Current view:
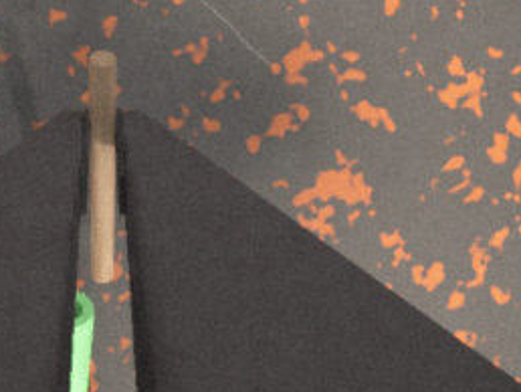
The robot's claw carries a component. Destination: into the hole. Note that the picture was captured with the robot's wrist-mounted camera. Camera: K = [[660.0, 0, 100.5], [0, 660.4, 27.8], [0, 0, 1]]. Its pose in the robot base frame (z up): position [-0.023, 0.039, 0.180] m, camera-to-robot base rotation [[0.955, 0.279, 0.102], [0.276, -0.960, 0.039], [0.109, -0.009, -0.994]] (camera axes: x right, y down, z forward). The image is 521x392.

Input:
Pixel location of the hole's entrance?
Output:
[71, 309]
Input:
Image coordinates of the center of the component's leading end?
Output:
[102, 275]
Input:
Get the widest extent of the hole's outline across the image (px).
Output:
24 px
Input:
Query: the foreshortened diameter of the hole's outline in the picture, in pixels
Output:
20 px
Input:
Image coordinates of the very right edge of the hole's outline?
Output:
[83, 310]
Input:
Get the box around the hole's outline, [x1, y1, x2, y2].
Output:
[59, 299, 83, 319]
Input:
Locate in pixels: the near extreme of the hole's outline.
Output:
[70, 319]
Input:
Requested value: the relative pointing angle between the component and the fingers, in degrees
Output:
69°
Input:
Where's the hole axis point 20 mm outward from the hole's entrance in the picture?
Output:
[75, 243]
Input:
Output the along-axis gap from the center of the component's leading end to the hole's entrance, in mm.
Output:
8 mm
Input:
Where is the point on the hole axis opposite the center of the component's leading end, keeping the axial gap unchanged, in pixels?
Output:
[73, 283]
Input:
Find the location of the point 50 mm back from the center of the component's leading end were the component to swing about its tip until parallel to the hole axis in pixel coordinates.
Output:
[120, 81]
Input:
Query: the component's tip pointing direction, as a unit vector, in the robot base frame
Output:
[0.29, -0.80, -0.52]
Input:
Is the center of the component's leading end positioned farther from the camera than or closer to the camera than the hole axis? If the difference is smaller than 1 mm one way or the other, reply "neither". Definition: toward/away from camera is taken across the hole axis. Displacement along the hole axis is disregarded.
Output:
farther
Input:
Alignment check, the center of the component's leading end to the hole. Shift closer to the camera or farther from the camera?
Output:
closer
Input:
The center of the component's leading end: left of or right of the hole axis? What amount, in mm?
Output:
right, 6 mm
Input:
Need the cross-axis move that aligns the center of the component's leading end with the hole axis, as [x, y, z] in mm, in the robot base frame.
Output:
[-5.9, -2.6, 1.6]
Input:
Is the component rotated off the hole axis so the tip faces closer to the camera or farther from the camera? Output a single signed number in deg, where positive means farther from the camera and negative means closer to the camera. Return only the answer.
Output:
2
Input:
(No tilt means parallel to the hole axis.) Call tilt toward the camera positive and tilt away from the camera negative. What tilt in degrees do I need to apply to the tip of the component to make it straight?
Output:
+2°
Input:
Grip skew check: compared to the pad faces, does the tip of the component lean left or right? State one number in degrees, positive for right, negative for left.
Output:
0
